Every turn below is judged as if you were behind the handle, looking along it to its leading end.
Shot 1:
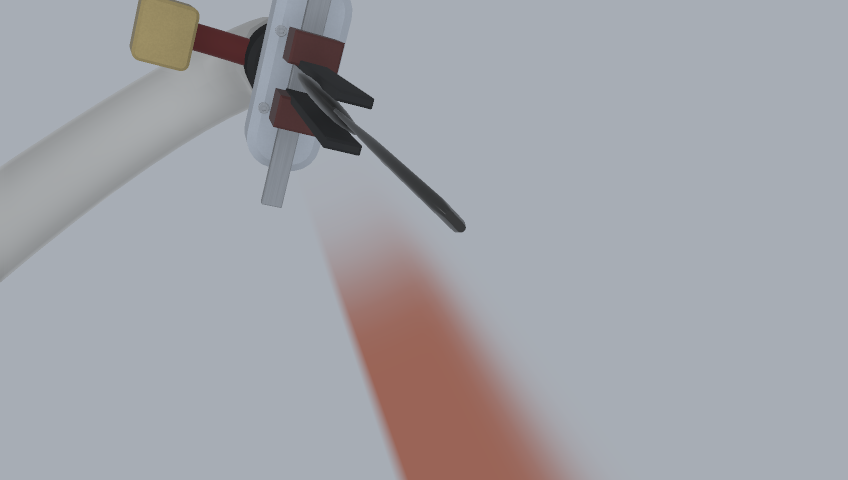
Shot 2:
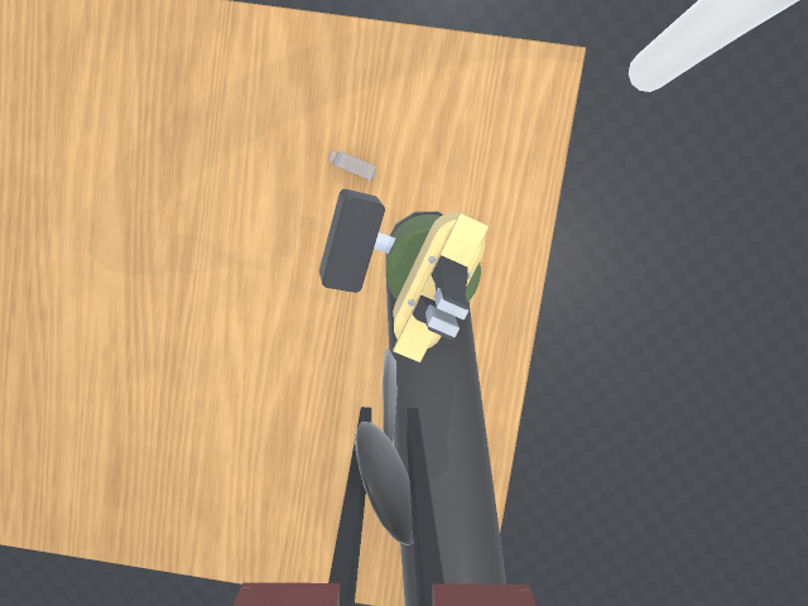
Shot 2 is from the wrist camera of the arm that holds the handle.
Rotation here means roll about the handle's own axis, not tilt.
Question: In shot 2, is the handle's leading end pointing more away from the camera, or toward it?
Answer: Away
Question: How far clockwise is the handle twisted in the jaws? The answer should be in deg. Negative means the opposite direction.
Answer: -31.8
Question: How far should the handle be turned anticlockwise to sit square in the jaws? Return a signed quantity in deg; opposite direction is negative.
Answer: -31.8
